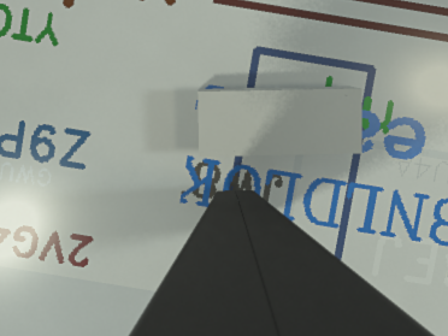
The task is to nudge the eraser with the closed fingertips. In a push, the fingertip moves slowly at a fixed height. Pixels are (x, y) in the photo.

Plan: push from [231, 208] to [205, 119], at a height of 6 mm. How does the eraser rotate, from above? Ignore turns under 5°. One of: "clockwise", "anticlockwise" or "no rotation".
clockwise
